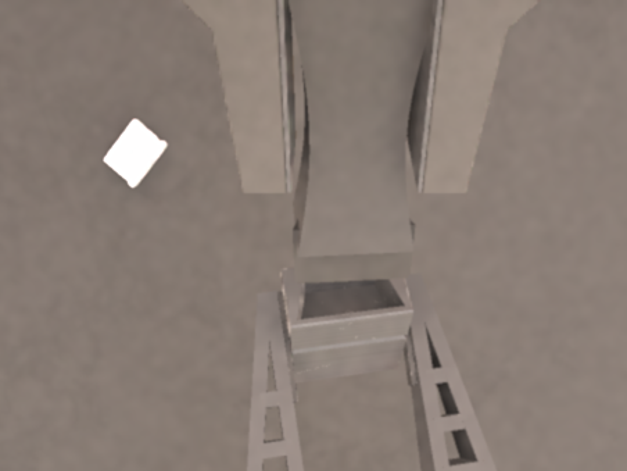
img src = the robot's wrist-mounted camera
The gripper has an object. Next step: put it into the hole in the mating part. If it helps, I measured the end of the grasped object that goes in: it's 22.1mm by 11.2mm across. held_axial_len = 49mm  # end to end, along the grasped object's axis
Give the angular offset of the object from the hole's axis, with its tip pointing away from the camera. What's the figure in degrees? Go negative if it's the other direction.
-20
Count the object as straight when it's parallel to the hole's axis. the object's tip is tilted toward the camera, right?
yes
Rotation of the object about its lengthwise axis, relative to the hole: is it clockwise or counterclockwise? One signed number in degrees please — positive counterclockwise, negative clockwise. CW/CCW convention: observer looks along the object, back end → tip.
-5
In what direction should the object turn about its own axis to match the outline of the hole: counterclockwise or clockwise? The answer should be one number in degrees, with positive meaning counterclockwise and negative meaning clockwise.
5
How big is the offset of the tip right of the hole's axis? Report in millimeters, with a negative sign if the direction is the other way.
0.1
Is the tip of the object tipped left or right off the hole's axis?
Right
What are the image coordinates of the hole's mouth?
(346, 289)
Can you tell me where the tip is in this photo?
(349, 265)
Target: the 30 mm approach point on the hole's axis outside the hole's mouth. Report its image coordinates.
(356, 186)
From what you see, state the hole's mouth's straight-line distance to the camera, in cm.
13.8 cm
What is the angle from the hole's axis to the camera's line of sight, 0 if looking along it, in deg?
34 degrees
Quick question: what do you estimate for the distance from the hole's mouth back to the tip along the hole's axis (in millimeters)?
8.2 mm
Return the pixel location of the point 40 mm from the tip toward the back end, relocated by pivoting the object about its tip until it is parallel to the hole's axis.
(365, 93)
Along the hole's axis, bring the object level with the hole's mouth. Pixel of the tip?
(347, 288)
